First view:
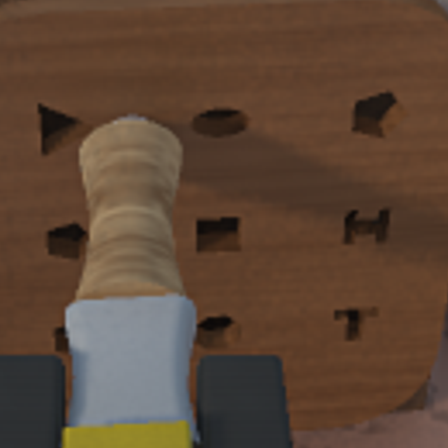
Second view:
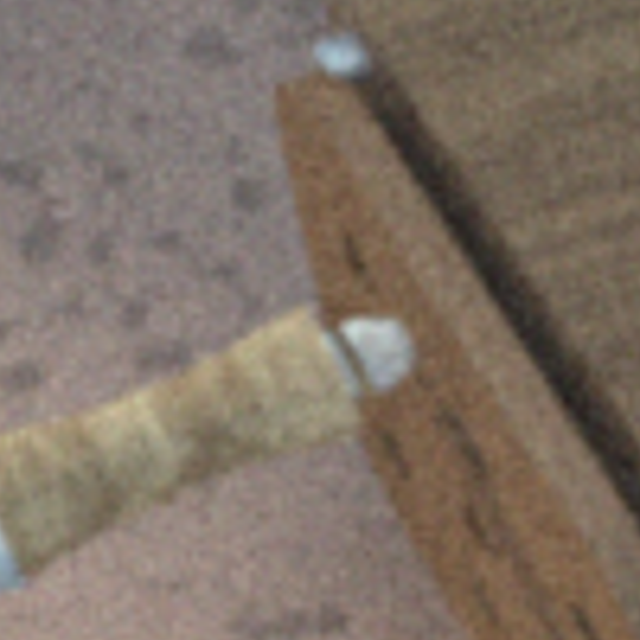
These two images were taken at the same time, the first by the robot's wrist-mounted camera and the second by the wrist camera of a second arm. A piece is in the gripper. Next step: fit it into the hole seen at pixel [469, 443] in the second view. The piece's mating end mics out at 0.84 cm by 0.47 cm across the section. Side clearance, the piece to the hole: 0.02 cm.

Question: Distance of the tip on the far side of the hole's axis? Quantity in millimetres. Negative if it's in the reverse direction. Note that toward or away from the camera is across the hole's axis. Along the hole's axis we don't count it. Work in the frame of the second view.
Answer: +5
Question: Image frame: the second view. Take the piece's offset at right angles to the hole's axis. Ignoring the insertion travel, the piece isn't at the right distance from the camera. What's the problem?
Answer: It's too far from the camera.
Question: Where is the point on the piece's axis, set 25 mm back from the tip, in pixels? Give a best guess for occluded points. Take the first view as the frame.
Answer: (130, 231)
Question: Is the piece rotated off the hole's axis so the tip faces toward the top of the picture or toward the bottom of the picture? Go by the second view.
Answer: down
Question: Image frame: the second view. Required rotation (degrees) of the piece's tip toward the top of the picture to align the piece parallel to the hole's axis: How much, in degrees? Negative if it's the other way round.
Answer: +3
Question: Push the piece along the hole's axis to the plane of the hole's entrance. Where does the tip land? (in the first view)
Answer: (130, 123)
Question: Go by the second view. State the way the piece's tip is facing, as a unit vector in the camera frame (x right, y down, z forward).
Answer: [0.86, -0.40, 0.32]
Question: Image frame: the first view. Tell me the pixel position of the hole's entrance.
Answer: (220, 123)
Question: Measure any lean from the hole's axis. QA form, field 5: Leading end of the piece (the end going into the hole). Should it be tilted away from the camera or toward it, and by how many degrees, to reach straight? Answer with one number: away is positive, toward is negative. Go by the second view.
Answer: -2°
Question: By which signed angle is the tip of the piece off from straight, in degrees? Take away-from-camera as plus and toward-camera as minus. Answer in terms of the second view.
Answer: +2°
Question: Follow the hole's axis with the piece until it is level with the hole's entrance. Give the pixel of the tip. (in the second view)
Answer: (406, 339)
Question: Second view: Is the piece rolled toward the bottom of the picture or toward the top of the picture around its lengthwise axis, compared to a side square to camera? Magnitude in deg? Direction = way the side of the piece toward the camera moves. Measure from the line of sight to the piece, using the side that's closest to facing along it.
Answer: Unclear from this view: somewhere between 46 deg up and 10 deg up. A closer look or another angle would help.
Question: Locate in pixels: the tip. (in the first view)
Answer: (130, 124)
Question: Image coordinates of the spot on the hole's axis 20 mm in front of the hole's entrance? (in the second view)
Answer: (285, 536)
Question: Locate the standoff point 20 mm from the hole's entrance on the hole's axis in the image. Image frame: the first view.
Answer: (233, 211)
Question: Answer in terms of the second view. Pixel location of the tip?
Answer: (404, 340)
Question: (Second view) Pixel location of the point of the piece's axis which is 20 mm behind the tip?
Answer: (217, 418)
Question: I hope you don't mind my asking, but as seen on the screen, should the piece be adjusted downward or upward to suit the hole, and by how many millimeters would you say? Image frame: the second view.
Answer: Downward, 12 mm
